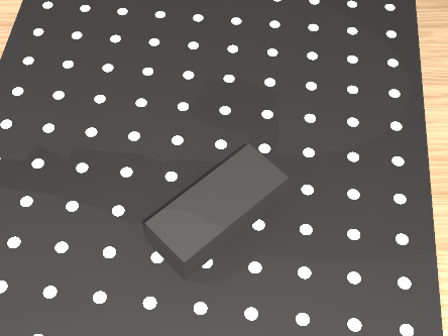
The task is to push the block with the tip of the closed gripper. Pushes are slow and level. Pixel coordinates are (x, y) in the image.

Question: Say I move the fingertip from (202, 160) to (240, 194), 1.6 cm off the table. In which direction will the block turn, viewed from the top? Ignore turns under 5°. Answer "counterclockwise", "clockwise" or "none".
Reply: clockwise
